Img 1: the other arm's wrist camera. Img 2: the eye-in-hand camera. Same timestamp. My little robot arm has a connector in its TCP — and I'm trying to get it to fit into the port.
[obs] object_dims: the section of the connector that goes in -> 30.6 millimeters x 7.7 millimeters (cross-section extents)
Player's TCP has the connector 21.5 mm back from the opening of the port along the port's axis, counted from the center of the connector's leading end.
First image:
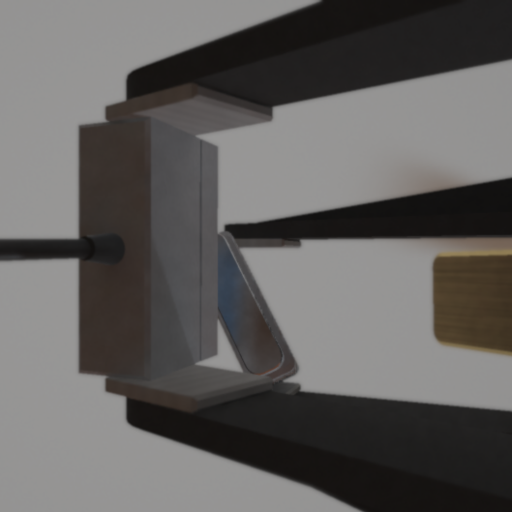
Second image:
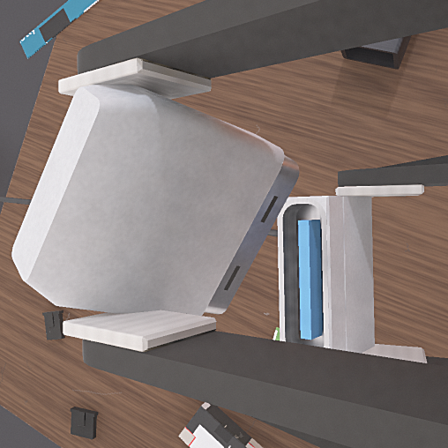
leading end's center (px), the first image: [235, 301]
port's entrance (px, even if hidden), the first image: [187, 250]
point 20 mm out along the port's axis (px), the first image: [230, 251]
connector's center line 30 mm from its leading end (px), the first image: [251, 319]
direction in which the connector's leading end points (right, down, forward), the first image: [-0.22, -0.21, -0.95]
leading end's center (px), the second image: [248, 236]
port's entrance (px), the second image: [302, 280]
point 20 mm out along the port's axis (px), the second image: [251, 291]
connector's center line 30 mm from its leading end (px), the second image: [106, 199]
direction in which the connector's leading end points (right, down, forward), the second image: [0.82, 0.21, 0.54]
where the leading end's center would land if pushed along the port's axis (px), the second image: [304, 231]
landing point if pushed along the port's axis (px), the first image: [190, 309]
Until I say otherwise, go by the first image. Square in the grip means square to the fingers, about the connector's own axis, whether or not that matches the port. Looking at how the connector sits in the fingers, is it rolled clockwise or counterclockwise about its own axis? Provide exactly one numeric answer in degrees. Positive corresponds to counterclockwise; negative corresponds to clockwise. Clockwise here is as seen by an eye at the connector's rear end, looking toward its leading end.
-28
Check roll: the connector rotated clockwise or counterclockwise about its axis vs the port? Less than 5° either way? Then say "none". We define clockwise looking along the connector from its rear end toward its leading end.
clockwise
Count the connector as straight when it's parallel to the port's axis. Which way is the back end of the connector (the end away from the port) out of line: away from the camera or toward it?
Away from the camera
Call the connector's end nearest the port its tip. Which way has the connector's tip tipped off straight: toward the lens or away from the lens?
Toward the lens, by 14°.
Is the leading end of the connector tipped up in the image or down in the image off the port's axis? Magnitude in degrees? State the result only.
up, 12°
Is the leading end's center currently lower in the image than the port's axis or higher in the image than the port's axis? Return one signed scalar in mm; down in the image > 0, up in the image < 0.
9.9
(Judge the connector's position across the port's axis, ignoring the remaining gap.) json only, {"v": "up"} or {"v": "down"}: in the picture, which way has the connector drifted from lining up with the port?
{"v": "down"}
